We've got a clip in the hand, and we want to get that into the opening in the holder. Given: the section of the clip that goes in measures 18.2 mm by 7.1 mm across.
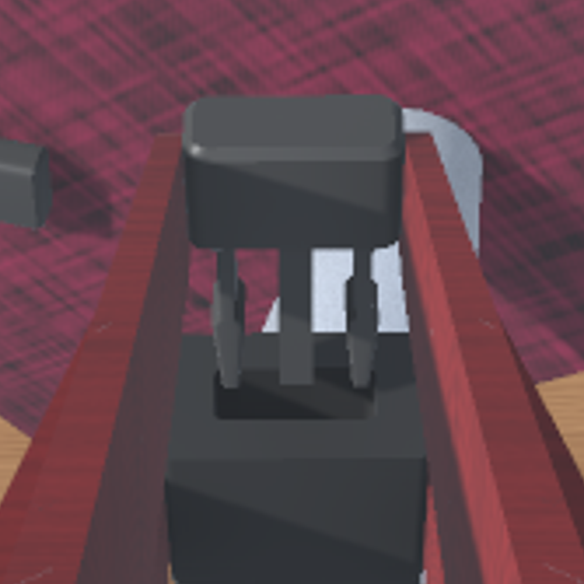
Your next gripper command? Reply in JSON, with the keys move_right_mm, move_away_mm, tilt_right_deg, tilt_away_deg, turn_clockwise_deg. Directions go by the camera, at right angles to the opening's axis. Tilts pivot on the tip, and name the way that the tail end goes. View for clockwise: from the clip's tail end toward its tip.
{"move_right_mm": -0.1, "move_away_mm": -0.2, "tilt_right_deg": 0, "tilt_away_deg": 0, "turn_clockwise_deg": 0}
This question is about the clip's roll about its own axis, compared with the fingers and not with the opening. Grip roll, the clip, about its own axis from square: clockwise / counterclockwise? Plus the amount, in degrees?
0°
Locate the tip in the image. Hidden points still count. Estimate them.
(295, 363)
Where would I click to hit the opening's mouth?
(295, 393)
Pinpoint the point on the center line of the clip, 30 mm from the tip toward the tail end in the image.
(293, 165)
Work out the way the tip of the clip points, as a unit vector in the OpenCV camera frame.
[0.01, 0.77, 0.64]
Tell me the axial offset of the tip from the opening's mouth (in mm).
5 mm
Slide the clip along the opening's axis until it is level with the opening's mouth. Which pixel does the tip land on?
(296, 392)
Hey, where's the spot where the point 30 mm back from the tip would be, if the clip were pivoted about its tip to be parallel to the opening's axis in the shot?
(293, 165)
